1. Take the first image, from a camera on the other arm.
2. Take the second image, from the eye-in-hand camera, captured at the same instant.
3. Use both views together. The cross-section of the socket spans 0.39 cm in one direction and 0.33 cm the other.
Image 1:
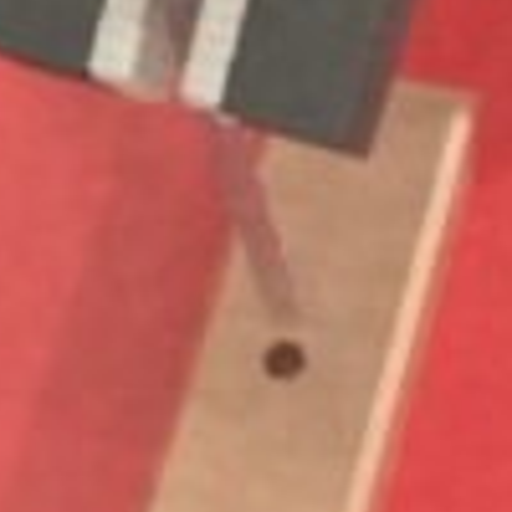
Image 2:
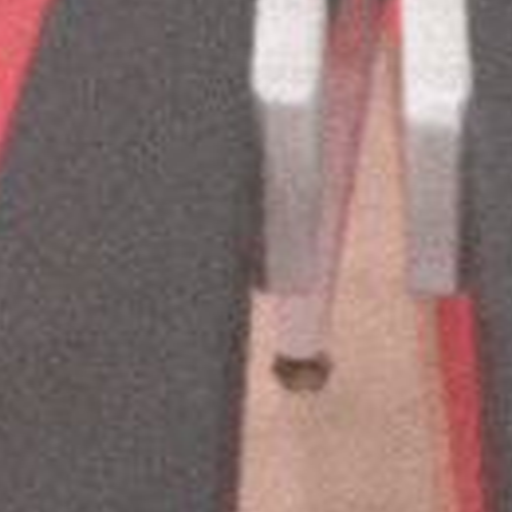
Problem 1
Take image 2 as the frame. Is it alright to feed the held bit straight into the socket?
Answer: No. Tilt the held bit's tail end 6° left, pivoting on its leading end. Turn it 5° counterclockwise, as seen from its tail end. Shift the held bit 1 mm away from the camera. Then guide it straight in.
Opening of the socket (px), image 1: (284, 360)
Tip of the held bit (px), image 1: (286, 315)
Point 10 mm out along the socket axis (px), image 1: (276, 294)
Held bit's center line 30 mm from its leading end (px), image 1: (207, 75)
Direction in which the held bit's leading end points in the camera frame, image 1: [0.11, 0.42, 0.90]
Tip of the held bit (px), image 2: (298, 338)
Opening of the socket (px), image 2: (302, 366)
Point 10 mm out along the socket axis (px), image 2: (299, 280)
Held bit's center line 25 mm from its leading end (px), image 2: (341, 77)
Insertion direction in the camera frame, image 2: [-0.04, 0.54, 0.84]
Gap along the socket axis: 5 mm
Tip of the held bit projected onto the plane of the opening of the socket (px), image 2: (300, 382)
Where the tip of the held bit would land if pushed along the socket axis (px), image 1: (290, 350)
